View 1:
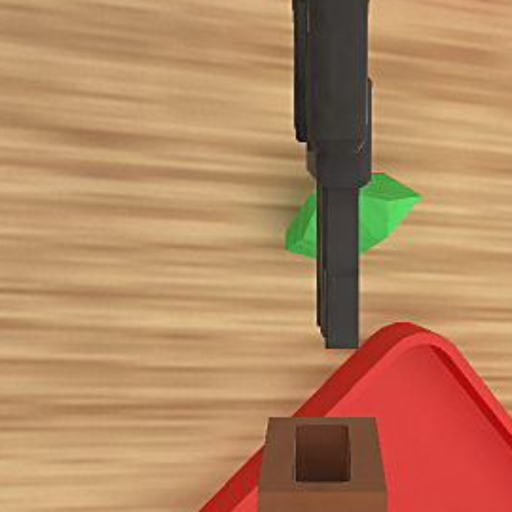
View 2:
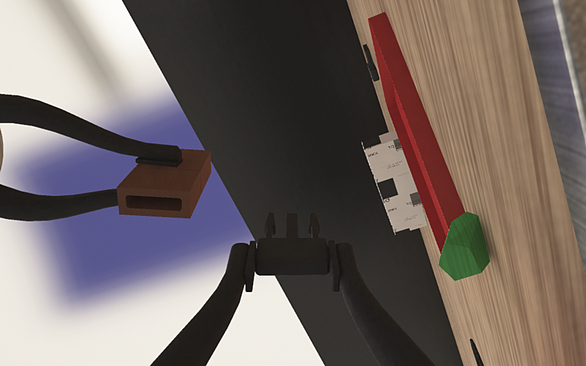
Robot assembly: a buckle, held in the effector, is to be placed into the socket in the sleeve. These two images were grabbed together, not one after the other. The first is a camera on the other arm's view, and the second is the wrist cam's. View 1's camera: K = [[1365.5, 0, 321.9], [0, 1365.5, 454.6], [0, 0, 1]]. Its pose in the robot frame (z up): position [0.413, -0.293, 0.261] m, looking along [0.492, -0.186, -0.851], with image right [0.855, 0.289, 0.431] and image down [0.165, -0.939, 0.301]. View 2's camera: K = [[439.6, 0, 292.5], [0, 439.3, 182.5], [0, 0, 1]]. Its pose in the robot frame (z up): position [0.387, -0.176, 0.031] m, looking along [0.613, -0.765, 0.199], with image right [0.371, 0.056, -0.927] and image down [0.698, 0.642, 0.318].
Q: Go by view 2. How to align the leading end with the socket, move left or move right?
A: left
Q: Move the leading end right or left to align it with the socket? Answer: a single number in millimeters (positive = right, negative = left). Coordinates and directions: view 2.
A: -60
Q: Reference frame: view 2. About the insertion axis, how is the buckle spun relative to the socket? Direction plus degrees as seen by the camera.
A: CCW 4°
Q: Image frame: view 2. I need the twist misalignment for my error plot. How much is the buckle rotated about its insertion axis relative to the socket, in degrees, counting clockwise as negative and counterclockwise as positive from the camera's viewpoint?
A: 4°
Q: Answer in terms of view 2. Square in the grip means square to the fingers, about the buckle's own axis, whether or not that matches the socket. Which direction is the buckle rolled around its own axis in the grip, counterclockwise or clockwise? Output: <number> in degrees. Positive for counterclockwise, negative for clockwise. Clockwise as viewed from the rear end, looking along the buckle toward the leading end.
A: 0
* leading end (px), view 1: (337, 336)
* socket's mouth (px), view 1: (322, 451)
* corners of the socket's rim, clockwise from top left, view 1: (296, 424), (348, 424), (352, 482), (292, 482)
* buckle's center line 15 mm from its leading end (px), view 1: (337, 239)
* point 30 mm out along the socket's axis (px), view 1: (322, 181)
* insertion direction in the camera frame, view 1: [0.00, 0.96, 0.27]
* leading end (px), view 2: (292, 217)
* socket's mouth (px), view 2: (153, 203)
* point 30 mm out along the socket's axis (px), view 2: (131, 237)
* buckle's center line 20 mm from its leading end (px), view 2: (292, 240)
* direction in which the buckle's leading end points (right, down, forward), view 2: [0.00, -0.39, 0.92]
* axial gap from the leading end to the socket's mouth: 2 mm
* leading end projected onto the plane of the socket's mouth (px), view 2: (292, 215)
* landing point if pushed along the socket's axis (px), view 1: (337, 347)
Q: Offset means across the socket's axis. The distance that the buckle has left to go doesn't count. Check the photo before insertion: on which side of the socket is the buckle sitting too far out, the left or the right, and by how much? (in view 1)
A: The right, 2 mm
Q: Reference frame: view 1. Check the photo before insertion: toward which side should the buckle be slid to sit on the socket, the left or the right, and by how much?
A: The left, 2 mm
